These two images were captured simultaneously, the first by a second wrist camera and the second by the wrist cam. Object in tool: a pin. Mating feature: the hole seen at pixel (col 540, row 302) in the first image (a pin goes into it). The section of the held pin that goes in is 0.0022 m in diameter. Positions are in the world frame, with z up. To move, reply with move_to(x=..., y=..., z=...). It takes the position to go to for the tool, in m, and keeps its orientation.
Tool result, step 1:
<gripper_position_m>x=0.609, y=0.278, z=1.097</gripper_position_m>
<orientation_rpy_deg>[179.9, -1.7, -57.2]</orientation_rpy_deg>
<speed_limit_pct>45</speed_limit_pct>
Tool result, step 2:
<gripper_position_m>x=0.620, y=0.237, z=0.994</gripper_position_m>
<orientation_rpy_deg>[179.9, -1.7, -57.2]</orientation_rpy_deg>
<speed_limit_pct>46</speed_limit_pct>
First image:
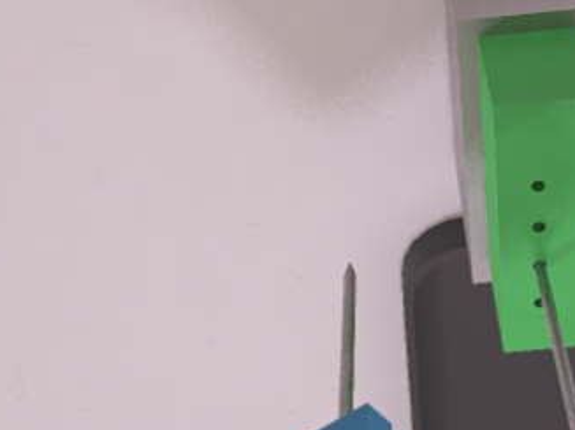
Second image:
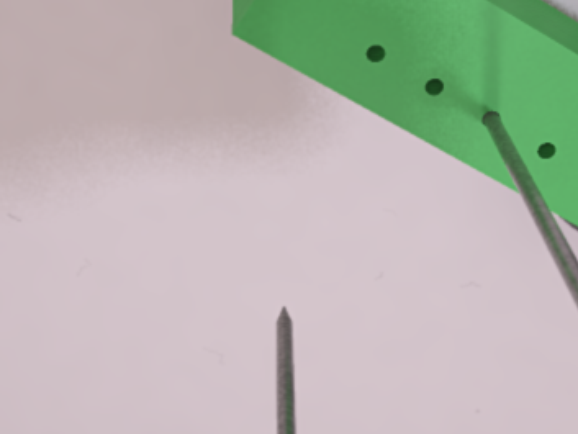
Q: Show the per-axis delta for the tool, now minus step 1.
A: x=0.011, y=-0.041, z=-0.103
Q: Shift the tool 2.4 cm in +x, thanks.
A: move_to(x=0.644, y=0.237, z=0.994)
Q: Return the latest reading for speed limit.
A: 46%
